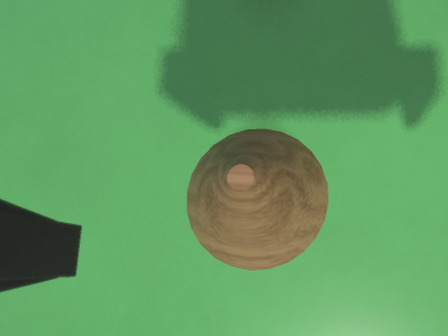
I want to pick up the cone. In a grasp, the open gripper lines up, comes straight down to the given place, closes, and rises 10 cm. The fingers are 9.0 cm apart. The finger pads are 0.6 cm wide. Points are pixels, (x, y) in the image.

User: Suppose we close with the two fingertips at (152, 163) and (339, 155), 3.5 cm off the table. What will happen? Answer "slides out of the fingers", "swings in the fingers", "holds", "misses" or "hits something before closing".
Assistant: slides out of the fingers
